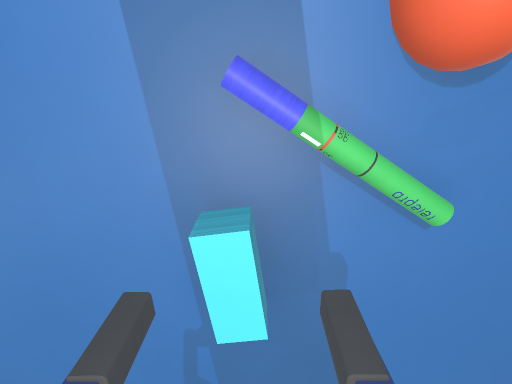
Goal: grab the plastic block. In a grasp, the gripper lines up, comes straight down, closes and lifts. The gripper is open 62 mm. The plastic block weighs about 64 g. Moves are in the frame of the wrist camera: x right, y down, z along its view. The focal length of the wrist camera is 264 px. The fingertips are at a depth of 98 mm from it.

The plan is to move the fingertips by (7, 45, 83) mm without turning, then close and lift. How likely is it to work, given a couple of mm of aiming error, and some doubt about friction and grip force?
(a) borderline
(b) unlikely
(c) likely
b

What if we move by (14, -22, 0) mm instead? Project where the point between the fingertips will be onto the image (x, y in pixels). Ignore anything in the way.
(273, 242)

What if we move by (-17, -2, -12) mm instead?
(182, 312)
